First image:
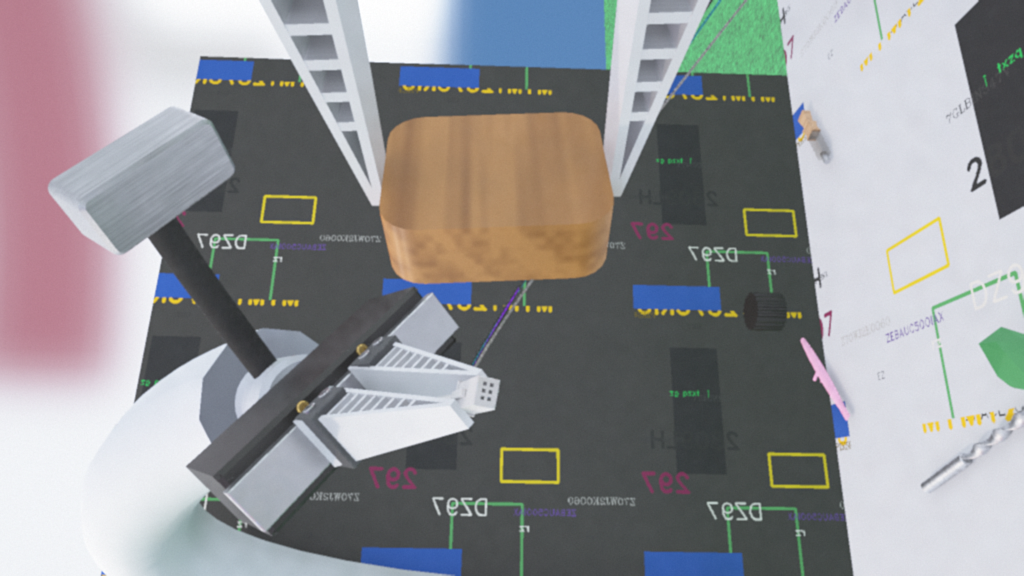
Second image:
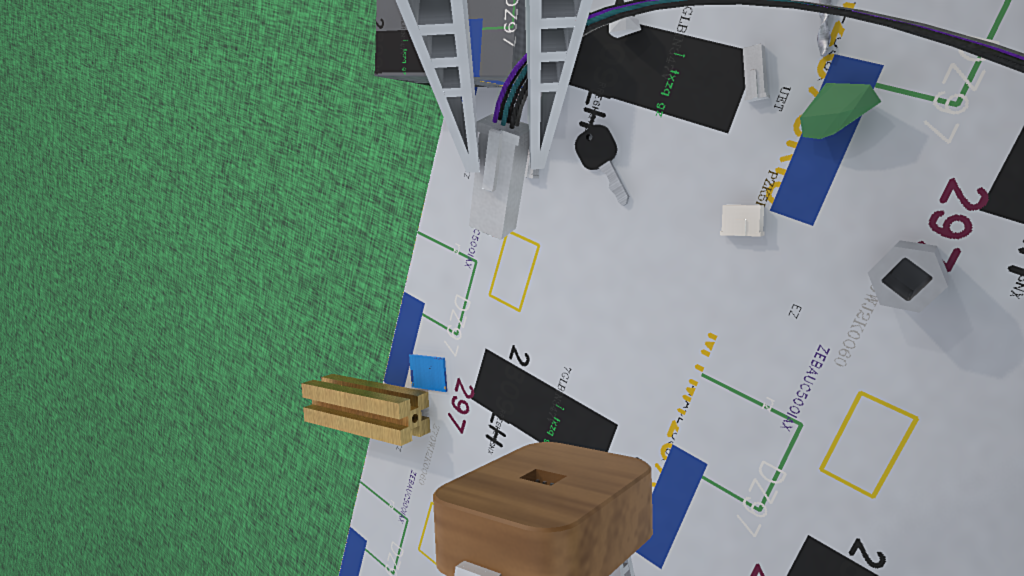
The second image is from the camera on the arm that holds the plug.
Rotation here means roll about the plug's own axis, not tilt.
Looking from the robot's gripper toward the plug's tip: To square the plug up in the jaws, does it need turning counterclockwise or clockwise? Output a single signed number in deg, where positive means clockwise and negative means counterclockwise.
-32
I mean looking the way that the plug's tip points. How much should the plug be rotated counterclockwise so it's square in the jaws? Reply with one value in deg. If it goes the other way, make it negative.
32
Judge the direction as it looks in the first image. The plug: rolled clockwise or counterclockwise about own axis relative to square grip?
Counterclockwise
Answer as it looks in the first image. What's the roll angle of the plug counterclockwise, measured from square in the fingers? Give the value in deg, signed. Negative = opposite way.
32
